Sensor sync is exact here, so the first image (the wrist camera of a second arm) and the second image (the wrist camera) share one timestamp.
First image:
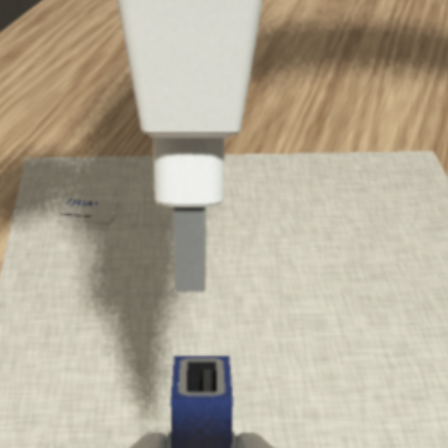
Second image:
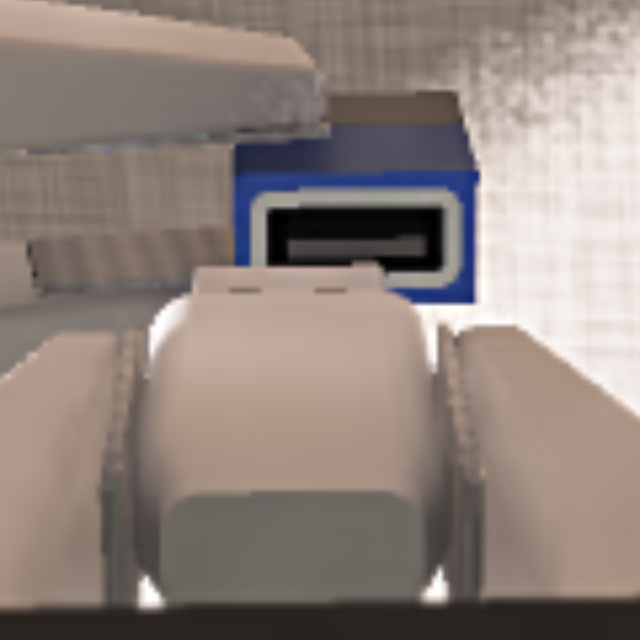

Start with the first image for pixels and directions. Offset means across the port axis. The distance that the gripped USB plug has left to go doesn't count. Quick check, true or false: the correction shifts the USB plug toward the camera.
False

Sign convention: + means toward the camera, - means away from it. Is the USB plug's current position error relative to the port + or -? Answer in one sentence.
The error is +.

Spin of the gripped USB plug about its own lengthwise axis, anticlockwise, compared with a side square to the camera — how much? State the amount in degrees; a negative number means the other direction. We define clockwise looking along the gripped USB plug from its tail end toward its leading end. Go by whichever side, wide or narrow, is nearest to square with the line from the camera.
-1

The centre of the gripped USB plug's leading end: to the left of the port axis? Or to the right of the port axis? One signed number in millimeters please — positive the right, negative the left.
-1.7

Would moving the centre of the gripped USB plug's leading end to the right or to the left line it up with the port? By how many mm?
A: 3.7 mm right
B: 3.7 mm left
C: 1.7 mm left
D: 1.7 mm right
D

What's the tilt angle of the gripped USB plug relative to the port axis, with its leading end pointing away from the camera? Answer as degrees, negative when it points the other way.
0

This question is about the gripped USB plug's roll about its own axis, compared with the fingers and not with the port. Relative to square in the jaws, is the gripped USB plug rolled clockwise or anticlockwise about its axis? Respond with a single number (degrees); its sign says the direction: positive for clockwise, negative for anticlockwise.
0
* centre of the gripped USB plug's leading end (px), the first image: (190, 279)
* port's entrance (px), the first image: (201, 376)
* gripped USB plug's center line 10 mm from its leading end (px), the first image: (190, 209)
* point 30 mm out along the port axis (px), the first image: (201, 187)
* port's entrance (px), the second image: (355, 239)
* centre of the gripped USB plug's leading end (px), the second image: (288, 298)
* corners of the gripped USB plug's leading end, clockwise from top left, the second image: (192, 266), (382, 263), (382, 330), (194, 333)
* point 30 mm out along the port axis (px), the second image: (372, 389)
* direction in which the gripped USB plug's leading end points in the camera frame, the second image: [-0.02, -0.39, 0.92]
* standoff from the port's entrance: 17.9 mm
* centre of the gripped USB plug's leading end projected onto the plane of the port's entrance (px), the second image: (286, 218)
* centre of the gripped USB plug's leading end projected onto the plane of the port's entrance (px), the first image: (191, 388)
